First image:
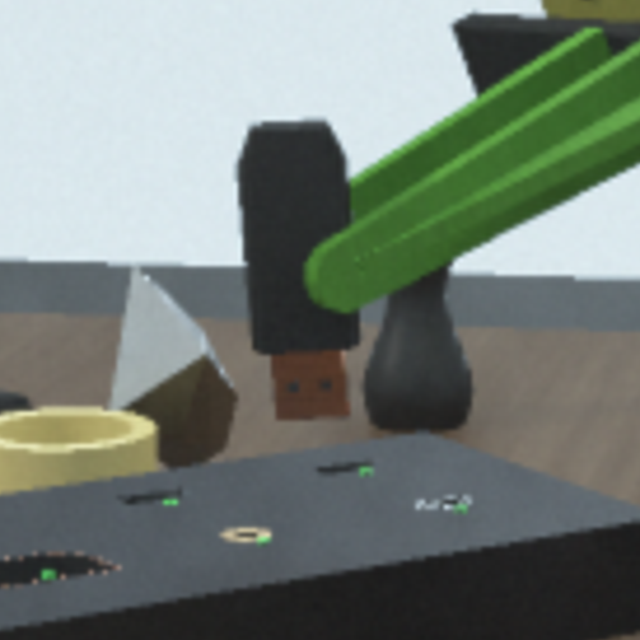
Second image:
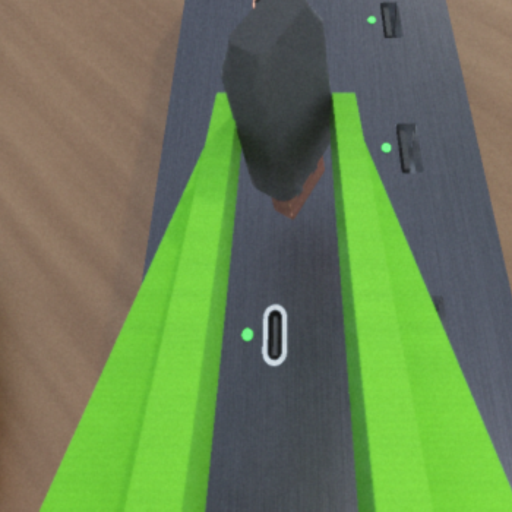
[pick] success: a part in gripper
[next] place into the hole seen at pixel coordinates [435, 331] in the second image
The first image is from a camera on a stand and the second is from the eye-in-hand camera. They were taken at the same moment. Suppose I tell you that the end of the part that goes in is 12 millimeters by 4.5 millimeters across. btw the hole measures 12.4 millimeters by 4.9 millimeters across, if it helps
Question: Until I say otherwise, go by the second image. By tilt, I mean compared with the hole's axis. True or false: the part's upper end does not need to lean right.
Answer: false
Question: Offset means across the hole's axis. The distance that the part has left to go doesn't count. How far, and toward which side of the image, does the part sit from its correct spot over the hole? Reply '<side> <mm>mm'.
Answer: left 27.5mm
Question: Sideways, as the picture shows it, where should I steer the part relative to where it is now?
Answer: Further right
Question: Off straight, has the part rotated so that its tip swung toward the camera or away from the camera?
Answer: Toward the camera
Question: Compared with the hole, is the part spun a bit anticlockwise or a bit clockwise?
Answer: clockwise
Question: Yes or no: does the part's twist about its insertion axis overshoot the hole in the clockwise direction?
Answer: Yes
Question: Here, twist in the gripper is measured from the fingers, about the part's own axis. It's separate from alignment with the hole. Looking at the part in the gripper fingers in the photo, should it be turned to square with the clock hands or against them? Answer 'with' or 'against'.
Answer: against
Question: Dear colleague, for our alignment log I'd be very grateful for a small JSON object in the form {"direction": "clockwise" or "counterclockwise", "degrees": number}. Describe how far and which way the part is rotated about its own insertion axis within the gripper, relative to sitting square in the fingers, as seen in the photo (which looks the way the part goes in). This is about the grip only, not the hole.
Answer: {"direction": "clockwise", "degrees": 32}
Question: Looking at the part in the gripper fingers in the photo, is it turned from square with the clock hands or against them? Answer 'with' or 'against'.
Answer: with
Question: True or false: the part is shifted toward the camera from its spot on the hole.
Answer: False
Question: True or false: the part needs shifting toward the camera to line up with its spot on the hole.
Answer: True
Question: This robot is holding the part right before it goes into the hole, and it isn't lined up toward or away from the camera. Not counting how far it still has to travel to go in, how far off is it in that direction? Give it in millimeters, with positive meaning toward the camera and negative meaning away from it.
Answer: -17.4 mm
